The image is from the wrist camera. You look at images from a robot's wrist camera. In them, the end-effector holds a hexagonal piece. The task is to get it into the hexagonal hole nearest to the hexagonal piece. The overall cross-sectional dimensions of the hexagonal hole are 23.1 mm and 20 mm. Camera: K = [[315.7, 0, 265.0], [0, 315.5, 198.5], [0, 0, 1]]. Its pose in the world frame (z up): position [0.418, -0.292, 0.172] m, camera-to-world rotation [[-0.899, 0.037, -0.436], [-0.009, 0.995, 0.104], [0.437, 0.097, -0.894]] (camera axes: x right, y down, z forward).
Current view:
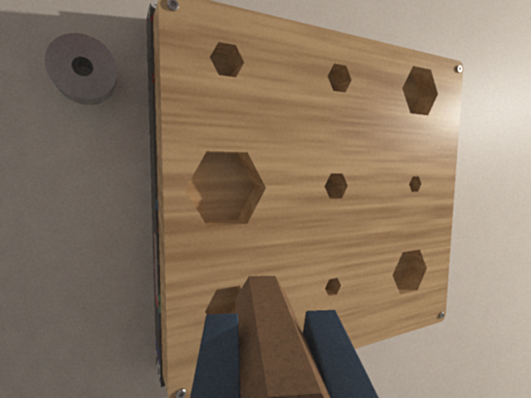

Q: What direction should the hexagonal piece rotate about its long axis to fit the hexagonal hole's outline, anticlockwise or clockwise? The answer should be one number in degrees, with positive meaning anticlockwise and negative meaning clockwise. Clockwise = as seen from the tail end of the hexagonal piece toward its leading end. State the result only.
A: 0
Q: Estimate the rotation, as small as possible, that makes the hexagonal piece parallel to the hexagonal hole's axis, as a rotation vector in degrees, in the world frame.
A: [1, -20, 0]
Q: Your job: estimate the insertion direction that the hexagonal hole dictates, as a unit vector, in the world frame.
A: [0.00, 0.00, -1.00]
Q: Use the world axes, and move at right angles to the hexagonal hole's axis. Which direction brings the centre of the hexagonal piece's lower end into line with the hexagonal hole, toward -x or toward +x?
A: +x
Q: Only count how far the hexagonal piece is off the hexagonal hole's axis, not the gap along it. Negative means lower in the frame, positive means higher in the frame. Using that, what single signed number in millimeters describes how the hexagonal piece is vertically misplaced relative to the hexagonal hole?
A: +18.2 mm
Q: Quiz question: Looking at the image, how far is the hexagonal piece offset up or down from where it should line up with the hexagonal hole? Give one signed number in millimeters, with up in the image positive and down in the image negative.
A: +18.2 mm
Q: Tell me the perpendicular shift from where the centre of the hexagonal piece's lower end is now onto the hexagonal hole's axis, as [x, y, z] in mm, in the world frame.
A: [1.3, 18.2, 0.0]
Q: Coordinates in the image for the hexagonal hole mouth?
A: [228, 307]
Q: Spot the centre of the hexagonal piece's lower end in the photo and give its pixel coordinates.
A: [261, 297]
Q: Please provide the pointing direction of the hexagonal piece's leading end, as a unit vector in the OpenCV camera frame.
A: [-0.11, -0.11, 0.99]
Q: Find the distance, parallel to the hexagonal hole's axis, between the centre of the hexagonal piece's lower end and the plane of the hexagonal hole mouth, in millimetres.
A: 34.5 mm
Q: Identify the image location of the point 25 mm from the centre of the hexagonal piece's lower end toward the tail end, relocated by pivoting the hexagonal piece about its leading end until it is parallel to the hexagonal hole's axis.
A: [296, 328]
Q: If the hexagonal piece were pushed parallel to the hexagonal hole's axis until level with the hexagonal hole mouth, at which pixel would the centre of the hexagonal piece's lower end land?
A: [230, 270]
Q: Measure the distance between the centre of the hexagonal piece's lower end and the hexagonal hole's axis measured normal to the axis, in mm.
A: 18.2
